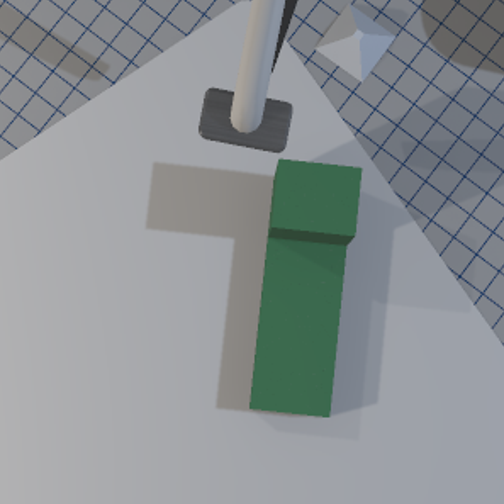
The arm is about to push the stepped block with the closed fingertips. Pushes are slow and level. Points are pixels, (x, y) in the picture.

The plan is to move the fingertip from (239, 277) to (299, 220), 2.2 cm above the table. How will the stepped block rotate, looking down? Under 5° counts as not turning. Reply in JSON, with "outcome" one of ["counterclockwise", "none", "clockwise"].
{"outcome": "clockwise"}
